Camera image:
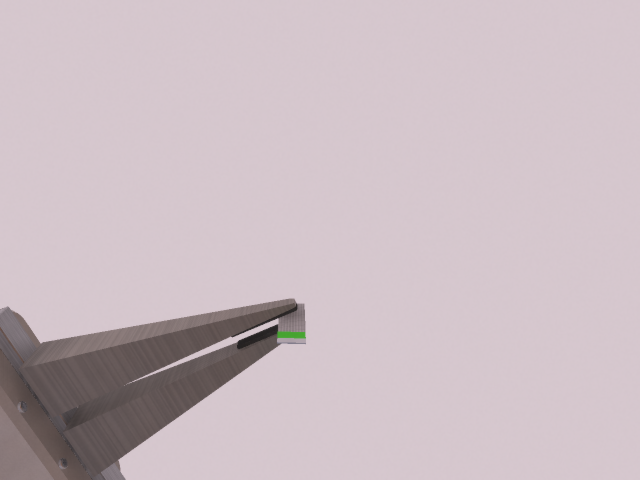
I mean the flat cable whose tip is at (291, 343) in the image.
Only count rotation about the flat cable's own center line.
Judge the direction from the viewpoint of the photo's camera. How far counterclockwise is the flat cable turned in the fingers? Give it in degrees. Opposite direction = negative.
-27
